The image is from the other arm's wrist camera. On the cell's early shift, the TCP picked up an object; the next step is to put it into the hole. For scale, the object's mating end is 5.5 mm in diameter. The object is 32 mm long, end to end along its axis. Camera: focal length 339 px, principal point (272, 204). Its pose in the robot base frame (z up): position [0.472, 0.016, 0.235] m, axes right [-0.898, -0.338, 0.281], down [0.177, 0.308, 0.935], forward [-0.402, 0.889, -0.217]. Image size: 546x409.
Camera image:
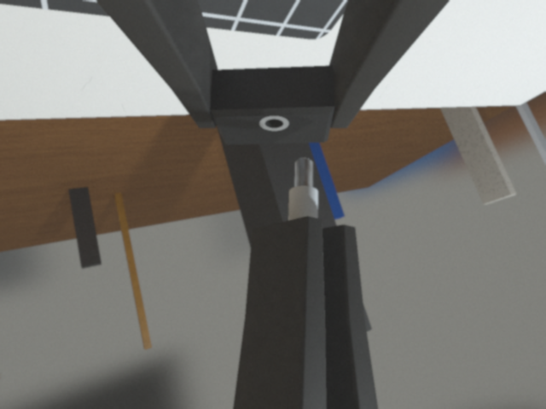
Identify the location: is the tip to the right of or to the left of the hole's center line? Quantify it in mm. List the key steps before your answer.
Tip at (303, 160), hole at (274, 123)
Gap along the axis ≈ 11.2 mm
Pushed straight in, it lands at (303, 129)
Its miss has a component of 29.1 px to the right
Scale that way ≈ 3.1 px/mm
Offset = 29.1 / 3.1 = 9.4 mm
=> right, 9.4 mm
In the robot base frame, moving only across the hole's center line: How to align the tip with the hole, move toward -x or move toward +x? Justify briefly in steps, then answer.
Move to the right ≈ -9.4 mm, along [-0.88, -0.38, 0.28]
Move away from the viewer ≈ -4.0 mm, along [-0.38, 0.92, 0.06]
x: -9.4 × -0.88 + -4.0 × -0.38 = 9.8 mm
=> +x
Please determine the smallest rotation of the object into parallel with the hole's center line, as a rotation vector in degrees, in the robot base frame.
[-5, -5, 2]
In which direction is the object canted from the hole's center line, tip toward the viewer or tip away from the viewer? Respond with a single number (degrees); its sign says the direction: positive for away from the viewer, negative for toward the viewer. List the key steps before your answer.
If it were straight, the object would be seen about 67° from end-on
It's seen about 60° from end-on
Its tail end leans 67 - 60 = 7° toward the viewer, so its tip points away from the viewer
=> 7
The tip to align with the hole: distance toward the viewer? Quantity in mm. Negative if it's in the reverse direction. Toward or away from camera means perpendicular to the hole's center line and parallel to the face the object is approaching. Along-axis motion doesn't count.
4.0
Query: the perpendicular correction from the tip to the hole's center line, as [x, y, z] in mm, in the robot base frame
[9.8, -0.1, -2.9]
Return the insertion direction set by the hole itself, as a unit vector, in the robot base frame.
[-0.28, -0.06, -0.96]
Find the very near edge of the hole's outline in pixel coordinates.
(273, 118)
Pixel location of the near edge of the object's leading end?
(304, 157)
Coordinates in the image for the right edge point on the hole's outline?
(283, 123)
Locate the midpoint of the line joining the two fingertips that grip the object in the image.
(302, 228)
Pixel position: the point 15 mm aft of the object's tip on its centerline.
(303, 203)
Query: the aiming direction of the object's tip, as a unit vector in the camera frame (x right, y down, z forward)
[0.05, -0.92, 0.38]
